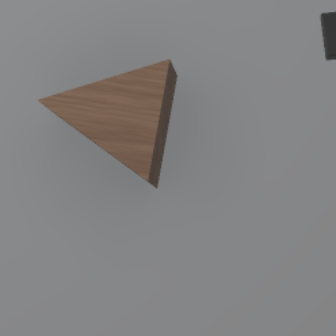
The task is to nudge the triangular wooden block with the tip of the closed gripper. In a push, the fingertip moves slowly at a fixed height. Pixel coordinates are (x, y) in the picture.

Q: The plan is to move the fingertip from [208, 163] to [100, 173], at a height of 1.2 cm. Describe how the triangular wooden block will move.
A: It slides, and turns clockwise by about 55° (seen from above).
